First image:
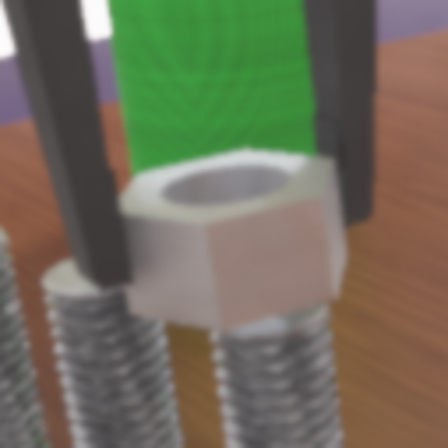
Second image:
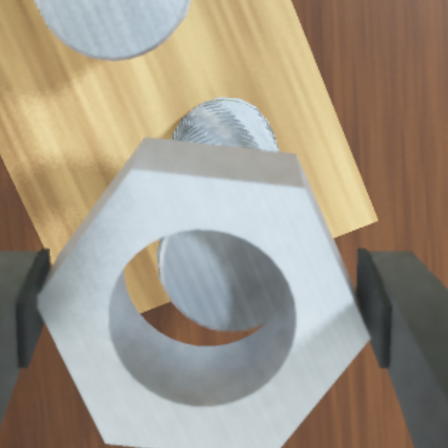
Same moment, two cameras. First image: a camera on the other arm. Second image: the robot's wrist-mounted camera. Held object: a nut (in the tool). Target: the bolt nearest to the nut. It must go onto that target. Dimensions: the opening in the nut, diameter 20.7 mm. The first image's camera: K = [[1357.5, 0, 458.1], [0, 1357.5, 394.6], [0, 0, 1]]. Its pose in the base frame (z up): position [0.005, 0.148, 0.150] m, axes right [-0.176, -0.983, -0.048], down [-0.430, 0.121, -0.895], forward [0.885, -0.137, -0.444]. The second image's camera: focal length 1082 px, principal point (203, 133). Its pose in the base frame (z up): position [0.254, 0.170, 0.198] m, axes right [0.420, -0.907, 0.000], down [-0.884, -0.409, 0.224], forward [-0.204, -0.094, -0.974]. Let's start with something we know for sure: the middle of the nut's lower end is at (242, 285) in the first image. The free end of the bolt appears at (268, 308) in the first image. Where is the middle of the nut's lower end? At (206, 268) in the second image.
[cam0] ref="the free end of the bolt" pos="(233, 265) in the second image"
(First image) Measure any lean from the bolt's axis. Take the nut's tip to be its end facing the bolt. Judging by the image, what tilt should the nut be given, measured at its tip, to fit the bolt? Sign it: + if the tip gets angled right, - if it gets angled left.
-2°

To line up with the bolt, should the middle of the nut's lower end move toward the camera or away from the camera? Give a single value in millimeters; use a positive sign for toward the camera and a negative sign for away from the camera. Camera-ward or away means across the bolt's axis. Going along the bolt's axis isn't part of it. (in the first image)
0

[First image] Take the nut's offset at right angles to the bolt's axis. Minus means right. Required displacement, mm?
-4 mm

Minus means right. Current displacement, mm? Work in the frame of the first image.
4 mm
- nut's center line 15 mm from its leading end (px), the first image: (227, 196)
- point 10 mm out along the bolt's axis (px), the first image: (261, 250)
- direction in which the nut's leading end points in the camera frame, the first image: [0.08, 0.89, 0.44]
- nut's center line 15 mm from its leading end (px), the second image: (202, 313)
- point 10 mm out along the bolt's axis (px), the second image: (235, 293)
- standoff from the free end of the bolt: 5 mm
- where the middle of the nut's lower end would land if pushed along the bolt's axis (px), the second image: (206, 256)
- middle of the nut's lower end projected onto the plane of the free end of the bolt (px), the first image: (246, 311)
